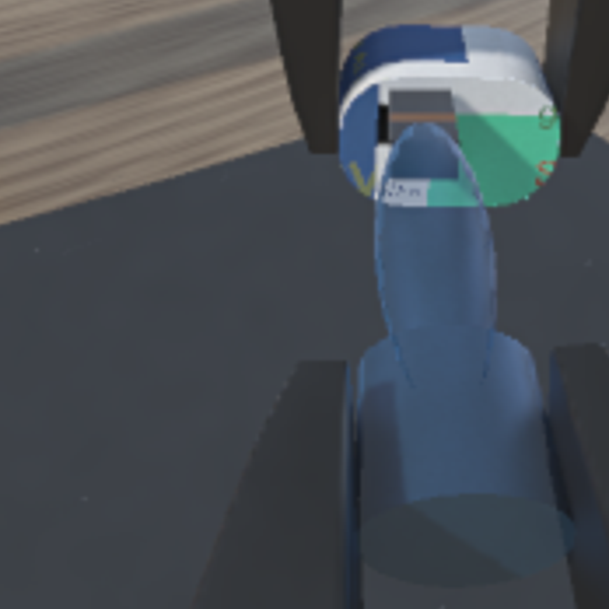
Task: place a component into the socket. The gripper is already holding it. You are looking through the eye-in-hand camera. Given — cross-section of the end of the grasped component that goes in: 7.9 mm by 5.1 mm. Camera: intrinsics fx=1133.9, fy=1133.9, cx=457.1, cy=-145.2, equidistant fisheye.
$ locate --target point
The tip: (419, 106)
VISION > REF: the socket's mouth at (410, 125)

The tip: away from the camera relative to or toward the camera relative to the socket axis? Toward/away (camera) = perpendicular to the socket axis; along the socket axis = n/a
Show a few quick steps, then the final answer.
Tip at (419, 106), socket at (410, 125)
Gap along the axis ≈ 0.8 mm
Pushed straight in, it lands at (419, 103)
Its miss has a component of 21.2 px toward the camera
Scale that way ≈ 6.72 px/mm
Offset = 21.2 / 6.72 = 3.2 mm
Final answer: toward

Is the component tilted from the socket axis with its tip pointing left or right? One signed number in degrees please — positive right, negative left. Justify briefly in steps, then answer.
Tip at (419, 106)
50 mm back along its center line: (444, 346)
If it were straight, that would be at (450, 363)
The difference has a component of 4.0 px left
At about 11.21 px/mm, that's 4.0 / 11.21 = 0.4 mm
Its back end leans asin(0.4 / 50) = 0° that way
Final answer: 0

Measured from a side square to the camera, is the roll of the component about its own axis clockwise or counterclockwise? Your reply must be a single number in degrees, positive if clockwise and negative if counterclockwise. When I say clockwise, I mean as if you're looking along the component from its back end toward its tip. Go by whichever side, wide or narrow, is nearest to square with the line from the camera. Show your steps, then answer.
Across its tip, its midline runs from (389, 105) to (450, 106)
Square to the camera, that would run from (389, 108) to (450, 103)
So it's rolled about 6° clockwise
Final answer: +6

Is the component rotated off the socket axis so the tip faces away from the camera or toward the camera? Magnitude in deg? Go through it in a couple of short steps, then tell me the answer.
Tip at (419, 106)
50 mm back along its center line: (444, 346)
If it were straight, that would be at (450, 363)
The difference has a component of 18.0 px toward the camera
At about 8.18 px/mm, that's 18.0 / 8.18 = 2.2 mm
Its back end leans asin(2.2 / 50) = 3° that way, so its tip points away from the camera
Final answer: 3° away
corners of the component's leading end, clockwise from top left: (389, 87), (451, 88), (449, 124), (388, 123)
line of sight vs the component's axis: 26°
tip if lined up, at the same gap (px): (411, 128)
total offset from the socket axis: 3.4 mm
